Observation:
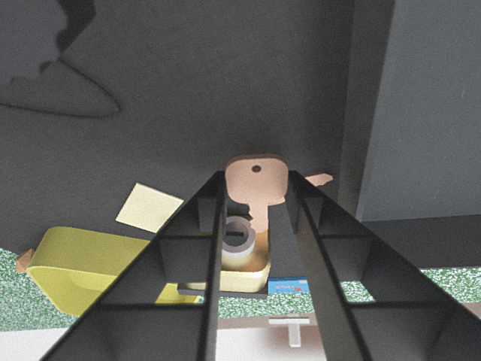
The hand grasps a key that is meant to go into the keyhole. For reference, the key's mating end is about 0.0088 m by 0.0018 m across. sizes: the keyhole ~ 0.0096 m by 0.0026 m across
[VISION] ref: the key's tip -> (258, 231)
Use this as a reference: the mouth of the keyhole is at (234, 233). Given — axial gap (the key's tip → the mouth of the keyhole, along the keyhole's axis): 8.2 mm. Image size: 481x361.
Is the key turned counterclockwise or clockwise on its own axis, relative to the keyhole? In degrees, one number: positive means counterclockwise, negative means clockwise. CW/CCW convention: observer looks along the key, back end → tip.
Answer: 3
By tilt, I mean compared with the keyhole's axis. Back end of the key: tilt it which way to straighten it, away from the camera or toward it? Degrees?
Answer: Toward the camera, 7°
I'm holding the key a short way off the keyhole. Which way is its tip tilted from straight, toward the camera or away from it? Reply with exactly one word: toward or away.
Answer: toward
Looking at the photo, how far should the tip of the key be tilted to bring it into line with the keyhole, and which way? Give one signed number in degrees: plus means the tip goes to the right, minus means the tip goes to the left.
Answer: -6°
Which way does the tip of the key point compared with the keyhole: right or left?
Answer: Right
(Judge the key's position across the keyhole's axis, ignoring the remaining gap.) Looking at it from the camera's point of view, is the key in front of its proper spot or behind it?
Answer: front
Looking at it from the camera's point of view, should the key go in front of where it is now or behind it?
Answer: behind
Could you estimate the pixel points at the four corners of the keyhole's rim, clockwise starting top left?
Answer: (226, 231), (244, 232), (243, 236), (225, 235)
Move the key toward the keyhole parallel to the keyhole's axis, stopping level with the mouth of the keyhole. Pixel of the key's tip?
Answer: (257, 238)
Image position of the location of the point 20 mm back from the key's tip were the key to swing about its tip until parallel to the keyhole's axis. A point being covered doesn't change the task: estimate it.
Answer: (262, 209)
